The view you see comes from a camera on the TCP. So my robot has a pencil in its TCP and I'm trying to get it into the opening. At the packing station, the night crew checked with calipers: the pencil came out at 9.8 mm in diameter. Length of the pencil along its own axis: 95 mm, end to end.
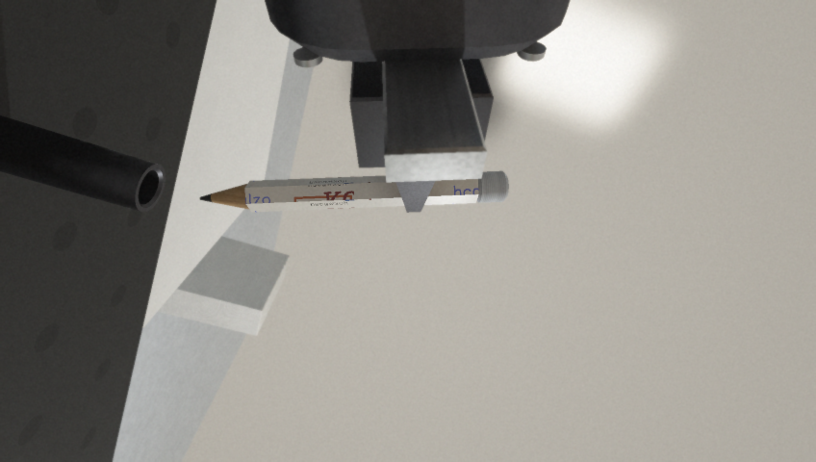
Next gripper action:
Swing the pencil's tail end 19° toward the bottom of the picture and 9° away from the viewer, pivoting on its leading end. Move the pencil 1.3 mm toward the bottom of the picture and 4.8 mm toward the viewer. Then push it straight in.
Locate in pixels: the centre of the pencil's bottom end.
(200, 198)
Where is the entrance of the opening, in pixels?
(151, 188)
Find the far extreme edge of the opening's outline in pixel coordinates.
(159, 190)
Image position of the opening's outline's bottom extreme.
(145, 205)
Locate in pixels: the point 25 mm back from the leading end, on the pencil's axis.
(281, 195)
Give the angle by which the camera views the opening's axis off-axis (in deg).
65
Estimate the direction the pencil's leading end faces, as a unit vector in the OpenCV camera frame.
[-1.00, 0.04, -0.03]
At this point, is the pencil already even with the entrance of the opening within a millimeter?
No
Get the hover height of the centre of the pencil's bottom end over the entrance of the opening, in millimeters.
11.8
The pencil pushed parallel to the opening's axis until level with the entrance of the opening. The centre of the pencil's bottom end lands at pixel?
(160, 186)
